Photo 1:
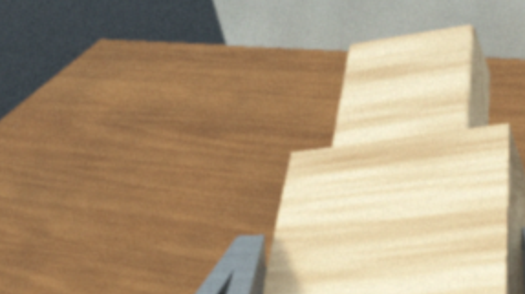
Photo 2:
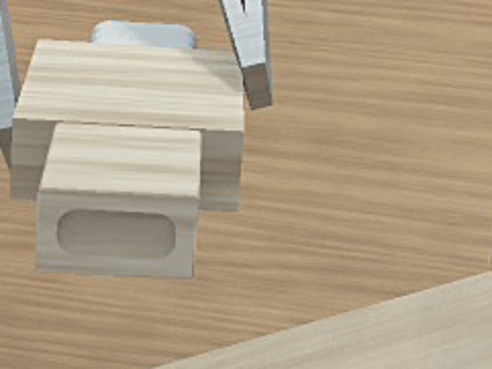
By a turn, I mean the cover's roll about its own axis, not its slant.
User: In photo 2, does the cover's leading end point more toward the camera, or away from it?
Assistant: Toward
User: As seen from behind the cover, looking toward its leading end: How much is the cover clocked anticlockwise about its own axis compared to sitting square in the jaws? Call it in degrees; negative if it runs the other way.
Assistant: 16
